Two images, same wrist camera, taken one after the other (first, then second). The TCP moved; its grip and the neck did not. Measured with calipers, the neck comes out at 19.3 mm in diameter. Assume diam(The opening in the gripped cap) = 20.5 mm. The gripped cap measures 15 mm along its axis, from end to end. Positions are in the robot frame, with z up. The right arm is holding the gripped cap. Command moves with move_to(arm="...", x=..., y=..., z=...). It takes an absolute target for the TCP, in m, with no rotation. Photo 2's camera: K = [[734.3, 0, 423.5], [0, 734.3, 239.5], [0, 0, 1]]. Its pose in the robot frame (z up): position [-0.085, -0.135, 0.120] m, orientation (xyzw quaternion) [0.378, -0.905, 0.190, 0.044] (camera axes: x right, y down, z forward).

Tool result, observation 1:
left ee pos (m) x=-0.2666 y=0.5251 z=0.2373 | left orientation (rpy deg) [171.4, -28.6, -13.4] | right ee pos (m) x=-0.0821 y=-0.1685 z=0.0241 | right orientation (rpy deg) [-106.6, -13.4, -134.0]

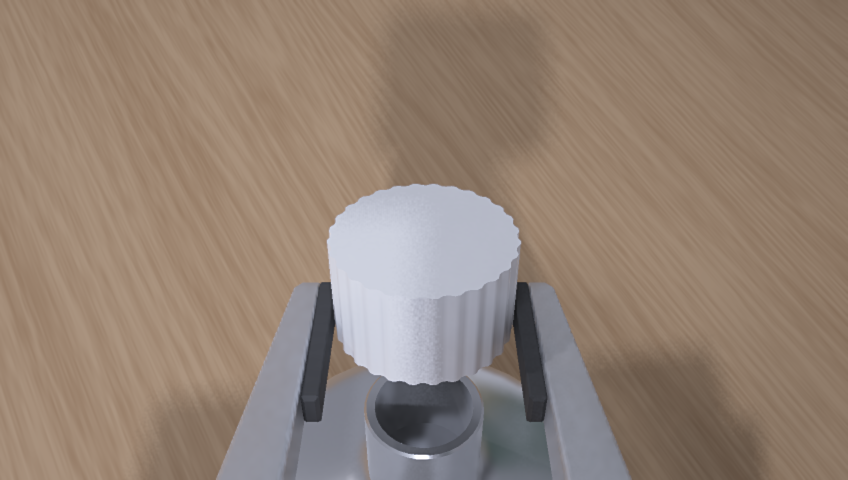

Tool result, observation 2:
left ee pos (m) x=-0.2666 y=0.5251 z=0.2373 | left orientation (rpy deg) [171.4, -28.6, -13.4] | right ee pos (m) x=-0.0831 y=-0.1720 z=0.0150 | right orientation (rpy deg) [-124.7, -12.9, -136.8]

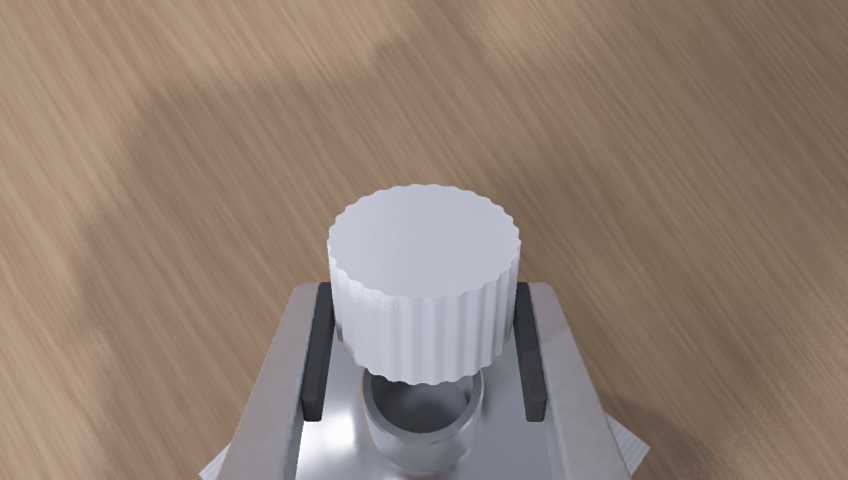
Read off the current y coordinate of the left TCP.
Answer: 0.5251 m
